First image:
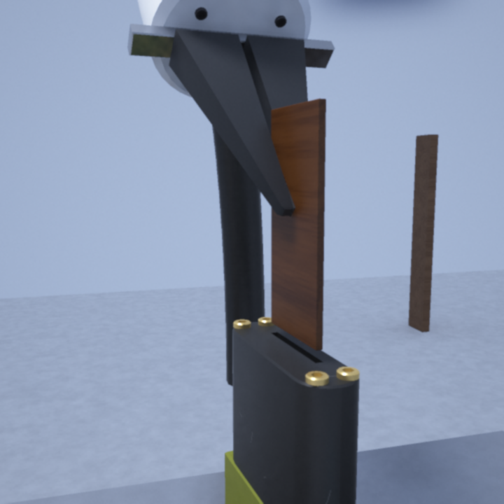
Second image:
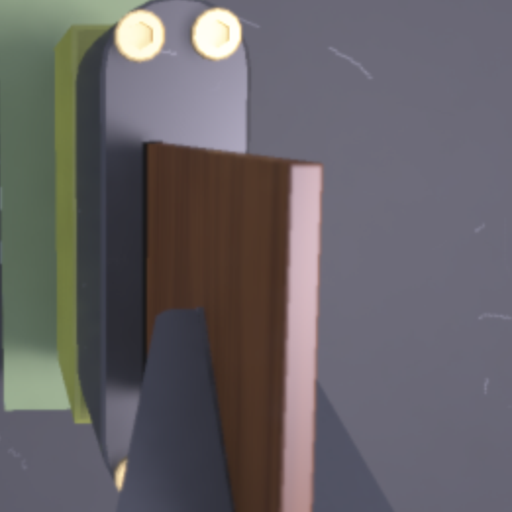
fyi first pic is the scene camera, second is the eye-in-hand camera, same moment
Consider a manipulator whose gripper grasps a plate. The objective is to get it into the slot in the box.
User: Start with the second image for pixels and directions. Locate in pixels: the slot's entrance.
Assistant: (152, 270)

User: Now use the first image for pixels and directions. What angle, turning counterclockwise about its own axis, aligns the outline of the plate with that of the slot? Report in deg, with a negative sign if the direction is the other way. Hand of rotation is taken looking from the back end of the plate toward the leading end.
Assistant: 0

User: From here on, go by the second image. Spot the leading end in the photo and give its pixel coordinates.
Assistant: (156, 274)

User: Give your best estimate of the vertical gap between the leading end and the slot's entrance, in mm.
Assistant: 4 mm

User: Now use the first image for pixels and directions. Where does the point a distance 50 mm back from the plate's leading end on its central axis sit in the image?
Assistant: (295, 191)

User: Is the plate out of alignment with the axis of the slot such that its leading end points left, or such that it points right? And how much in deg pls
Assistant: 0 degrees

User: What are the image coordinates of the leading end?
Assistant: (294, 335)

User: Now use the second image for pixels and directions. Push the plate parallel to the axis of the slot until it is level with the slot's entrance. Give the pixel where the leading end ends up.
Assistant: (152, 271)

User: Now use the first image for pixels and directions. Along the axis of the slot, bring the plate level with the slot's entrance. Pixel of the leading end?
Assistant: (294, 346)

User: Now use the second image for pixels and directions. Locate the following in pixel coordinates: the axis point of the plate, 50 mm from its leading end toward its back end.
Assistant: (225, 339)

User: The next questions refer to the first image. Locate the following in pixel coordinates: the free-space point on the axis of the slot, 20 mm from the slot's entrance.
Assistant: (295, 290)

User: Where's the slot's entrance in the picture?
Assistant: (294, 346)

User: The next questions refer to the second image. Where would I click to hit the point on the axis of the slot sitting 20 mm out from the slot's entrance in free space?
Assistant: (172, 290)

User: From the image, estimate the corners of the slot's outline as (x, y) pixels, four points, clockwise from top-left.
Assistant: (142, 141), (162, 141), (161, 395), (141, 395)

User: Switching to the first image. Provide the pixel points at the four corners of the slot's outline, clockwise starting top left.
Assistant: (270, 332), (277, 332), (323, 362), (315, 363)

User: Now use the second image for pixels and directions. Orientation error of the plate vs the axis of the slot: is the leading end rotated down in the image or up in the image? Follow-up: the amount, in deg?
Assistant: 0 degrees

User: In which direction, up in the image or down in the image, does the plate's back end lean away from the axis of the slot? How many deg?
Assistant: 0 degrees
